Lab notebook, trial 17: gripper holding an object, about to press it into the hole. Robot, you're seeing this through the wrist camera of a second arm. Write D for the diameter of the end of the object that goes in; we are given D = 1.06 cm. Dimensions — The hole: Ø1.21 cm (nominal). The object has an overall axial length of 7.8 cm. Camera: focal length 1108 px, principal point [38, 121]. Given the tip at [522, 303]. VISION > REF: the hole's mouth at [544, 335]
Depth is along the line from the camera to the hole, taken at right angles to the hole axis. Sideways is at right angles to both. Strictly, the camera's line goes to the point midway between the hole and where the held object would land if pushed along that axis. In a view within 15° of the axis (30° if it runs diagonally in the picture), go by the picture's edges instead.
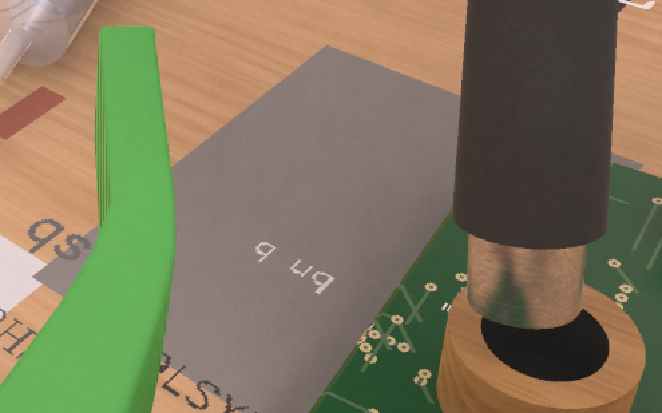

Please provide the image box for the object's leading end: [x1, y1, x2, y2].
[468, 280, 578, 329]
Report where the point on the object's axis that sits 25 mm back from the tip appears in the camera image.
[537, 62]
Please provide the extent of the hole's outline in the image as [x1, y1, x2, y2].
[480, 292, 608, 381]
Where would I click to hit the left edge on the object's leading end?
[469, 295]
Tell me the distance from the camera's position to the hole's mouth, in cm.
12.6 cm
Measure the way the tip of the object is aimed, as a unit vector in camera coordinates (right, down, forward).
[0.09, 0.94, 0.32]
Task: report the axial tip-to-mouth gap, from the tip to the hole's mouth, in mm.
5.0 mm
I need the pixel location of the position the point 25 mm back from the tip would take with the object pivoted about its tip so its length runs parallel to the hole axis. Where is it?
[568, 101]
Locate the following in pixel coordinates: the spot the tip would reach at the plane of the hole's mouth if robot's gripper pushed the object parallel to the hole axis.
[515, 337]
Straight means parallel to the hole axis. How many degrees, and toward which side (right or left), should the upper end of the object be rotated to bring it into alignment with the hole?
8° to the right
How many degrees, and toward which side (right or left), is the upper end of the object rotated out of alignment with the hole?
8° to the left
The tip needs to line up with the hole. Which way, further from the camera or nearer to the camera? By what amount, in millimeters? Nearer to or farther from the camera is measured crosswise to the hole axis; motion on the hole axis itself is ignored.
Further, 1.4 mm
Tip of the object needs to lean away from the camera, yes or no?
Yes
